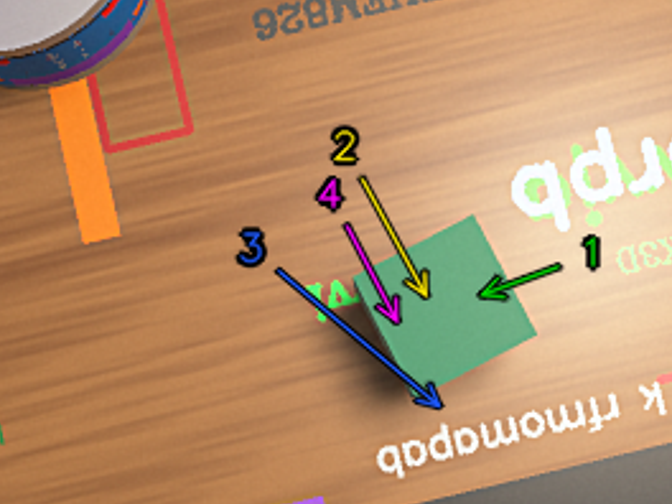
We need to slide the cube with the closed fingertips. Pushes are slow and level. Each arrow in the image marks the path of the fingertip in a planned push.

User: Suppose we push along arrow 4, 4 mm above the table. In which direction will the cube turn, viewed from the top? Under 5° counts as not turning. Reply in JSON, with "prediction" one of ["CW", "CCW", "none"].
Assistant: {"prediction": "CCW"}
